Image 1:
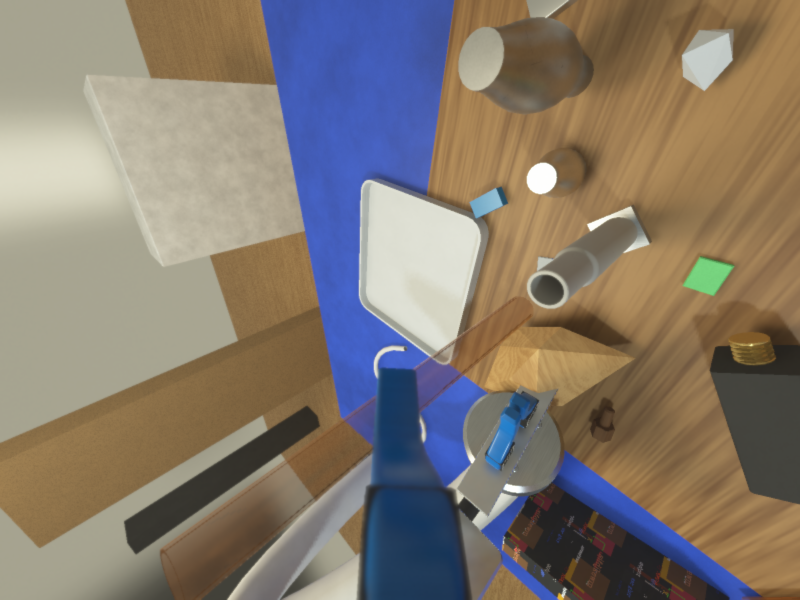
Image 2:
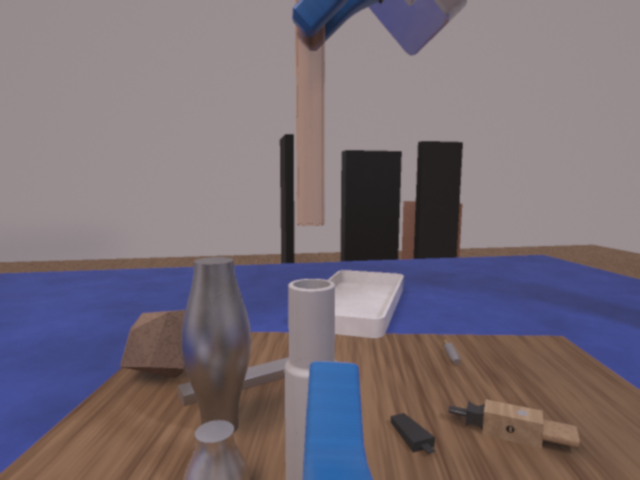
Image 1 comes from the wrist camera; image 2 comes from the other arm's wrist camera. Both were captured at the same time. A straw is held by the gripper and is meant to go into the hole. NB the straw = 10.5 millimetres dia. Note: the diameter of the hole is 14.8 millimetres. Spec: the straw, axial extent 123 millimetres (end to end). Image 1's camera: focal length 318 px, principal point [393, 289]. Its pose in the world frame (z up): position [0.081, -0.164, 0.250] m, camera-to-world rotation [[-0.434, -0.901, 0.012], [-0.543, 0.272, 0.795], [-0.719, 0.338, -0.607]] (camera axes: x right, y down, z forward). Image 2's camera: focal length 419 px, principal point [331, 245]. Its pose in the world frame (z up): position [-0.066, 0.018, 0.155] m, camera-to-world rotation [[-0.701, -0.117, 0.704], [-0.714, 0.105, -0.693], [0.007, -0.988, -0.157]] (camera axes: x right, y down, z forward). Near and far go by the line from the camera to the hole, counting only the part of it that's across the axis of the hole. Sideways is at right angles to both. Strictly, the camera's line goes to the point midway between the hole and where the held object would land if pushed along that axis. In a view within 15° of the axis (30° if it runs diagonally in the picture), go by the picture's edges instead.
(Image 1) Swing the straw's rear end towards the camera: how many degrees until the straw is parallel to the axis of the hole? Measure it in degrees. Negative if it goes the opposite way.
0
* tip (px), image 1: [520, 308]
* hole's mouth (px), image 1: [546, 290]
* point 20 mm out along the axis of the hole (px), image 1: [525, 306]
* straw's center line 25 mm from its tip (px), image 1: [487, 334]
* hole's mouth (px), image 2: [311, 284]
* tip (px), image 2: [310, 224]
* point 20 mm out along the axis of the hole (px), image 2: [311, 233]
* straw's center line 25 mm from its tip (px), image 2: [310, 158]
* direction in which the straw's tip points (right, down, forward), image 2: [-0.01, 0.99, 0.15]
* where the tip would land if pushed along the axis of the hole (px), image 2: [310, 283]
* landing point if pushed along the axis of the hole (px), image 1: [545, 288]
